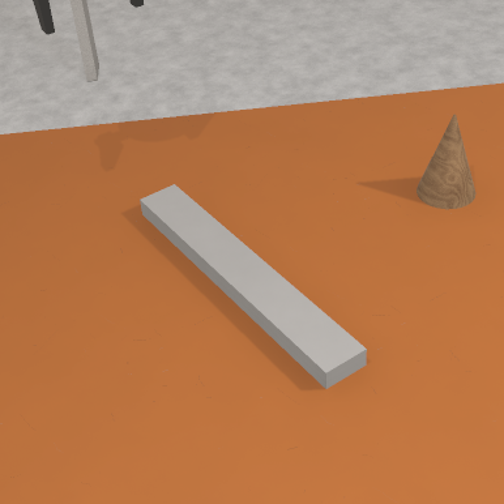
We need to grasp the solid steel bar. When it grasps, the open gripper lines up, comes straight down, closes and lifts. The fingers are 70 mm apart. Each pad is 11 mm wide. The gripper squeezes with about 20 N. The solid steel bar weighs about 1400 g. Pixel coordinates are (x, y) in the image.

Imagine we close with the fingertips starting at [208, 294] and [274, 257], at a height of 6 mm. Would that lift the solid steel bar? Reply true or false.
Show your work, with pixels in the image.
Way in: clear.
The fingers overlap it by 12 mm from their tips.
Width at the pads: 38 mm
Once gripped, the pads press on it head-on.
Weight: about 1400 g
Center of mass: [240, 273], 1 mm horizontally from the middle of where it's gripped
The pads can hold that.
Answer: true
